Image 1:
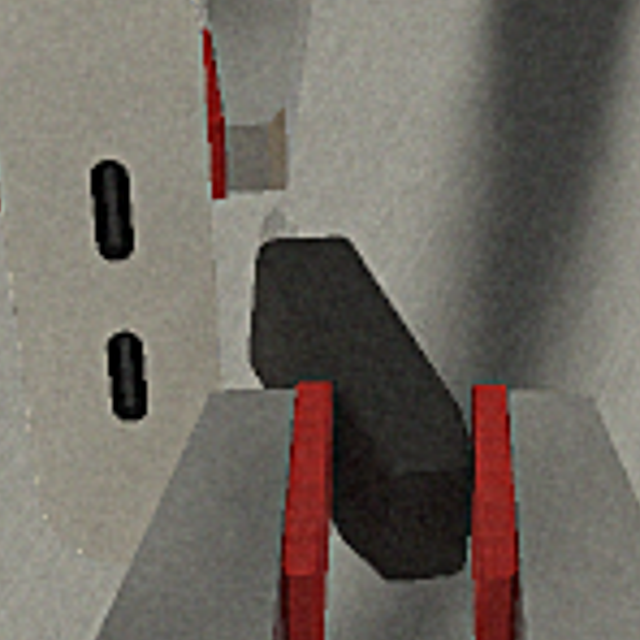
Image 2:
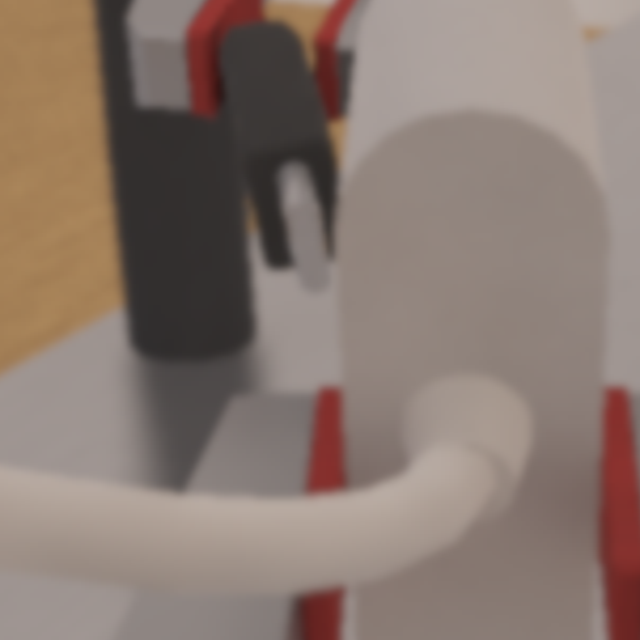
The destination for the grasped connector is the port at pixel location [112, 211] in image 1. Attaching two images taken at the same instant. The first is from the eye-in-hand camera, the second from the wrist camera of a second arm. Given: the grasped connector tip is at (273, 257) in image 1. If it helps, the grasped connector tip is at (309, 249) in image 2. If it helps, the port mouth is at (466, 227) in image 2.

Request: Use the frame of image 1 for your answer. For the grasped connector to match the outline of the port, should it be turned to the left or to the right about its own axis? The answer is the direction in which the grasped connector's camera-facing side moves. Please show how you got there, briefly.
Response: Across its tip, its midline runs from (257, 257) to (288, 256)
Matched to the port, that would run from (257, 259) to (288, 254)
So it's rolled about 7° to the right
So: left
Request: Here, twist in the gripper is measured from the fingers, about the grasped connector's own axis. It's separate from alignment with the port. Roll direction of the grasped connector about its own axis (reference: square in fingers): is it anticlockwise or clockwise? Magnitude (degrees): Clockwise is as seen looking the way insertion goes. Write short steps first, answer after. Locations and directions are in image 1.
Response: Across its tip, its midline runs from (257, 257) to (288, 256)
Square in the fingers, that would run from (257, 259) to (288, 254)
So it's rolled about 7° clockwise
So: 7° clockwise
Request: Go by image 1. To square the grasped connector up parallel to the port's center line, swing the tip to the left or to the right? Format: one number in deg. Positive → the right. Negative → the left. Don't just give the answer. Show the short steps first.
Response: Tip at (273, 257)
30 mm back along its center line: (395, 465)
If it were straight, that would be at (314, 473)
The difference has a component of 81.6 px to the right
At about 15.03 px/mm, that's 81.6 / 15.03 = 5.4 mm
Its tail end leans asin(5.4 / 30) = 10° that way, so its tip points to the left
So: 10
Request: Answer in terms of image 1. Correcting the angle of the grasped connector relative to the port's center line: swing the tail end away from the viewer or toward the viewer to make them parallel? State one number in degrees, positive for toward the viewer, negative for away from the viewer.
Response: 1
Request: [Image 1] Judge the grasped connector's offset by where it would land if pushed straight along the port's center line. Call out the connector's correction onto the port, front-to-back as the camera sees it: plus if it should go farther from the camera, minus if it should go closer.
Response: -3.9 mm
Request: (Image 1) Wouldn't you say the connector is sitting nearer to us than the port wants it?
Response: No
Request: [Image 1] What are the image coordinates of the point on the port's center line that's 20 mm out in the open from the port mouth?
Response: (120, 343)
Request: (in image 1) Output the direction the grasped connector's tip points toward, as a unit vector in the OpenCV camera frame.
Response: [-0.33, -0.59, 0.74]
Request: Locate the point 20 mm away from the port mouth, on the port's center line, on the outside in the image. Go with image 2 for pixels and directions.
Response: (466, 116)
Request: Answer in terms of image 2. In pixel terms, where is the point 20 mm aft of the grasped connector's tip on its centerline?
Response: (282, 142)
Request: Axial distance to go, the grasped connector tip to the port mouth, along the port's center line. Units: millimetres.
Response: 2.8 mm
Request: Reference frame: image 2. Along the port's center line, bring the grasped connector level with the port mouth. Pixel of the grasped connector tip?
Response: (307, 266)
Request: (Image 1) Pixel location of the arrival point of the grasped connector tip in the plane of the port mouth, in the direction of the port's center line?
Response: (269, 240)
